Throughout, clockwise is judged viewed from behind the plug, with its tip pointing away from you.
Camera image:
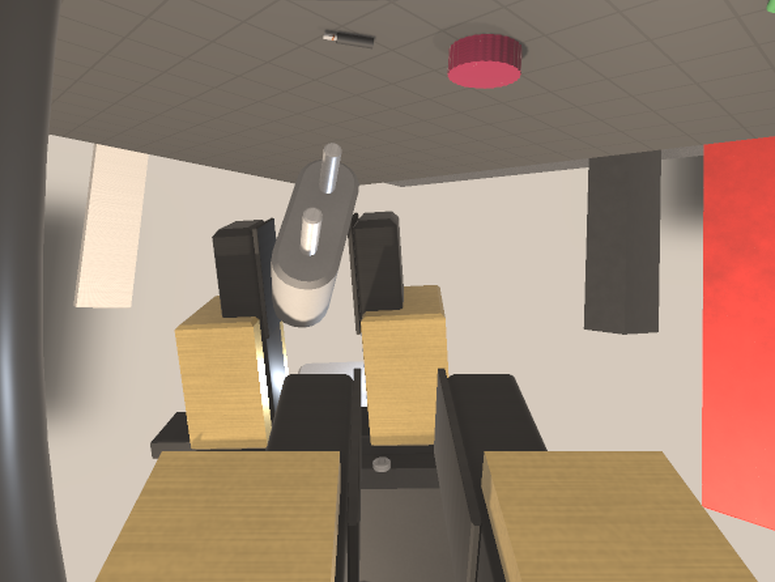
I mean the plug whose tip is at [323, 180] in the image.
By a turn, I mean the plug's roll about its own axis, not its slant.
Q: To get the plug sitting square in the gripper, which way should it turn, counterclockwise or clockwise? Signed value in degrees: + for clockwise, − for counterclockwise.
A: 12
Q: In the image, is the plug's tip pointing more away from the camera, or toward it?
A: Toward
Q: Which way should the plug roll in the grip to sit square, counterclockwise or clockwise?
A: Clockwise
